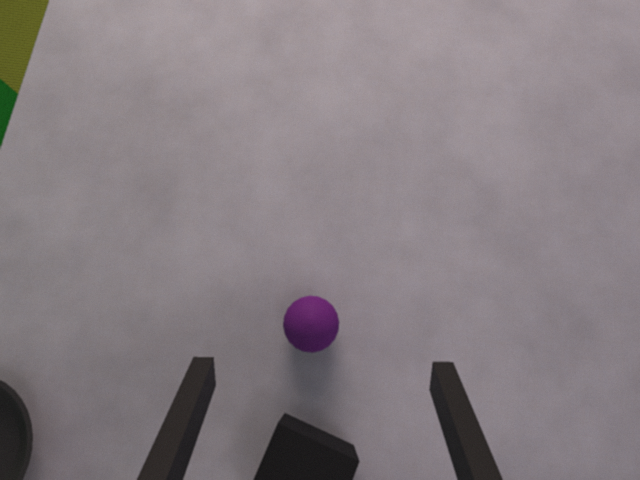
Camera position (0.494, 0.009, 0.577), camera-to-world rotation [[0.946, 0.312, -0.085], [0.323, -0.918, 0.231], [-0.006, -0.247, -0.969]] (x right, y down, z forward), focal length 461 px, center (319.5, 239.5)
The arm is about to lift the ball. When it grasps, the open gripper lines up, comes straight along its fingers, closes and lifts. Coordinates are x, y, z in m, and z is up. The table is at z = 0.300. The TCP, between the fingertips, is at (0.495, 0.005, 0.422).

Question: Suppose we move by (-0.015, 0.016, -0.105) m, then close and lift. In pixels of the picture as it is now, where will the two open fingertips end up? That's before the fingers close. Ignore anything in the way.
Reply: (244, 327) and (369, 330)

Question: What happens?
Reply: It's held firmly, and lifts cleanly.

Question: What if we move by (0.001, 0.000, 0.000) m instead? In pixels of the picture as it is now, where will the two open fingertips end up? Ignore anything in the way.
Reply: (218, 372) and (434, 376)

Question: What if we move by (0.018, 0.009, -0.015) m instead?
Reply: (281, 361) and (477, 365)

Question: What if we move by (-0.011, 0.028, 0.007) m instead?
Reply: (210, 277) and (424, 281)

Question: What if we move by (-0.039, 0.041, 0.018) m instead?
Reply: (135, 204) and (357, 208)

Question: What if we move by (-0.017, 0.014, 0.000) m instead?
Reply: (184, 312) and (393, 316)

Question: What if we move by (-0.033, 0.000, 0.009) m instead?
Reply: (111, 336) and (335, 341)

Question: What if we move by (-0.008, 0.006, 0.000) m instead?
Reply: (201, 344) and (413, 348)
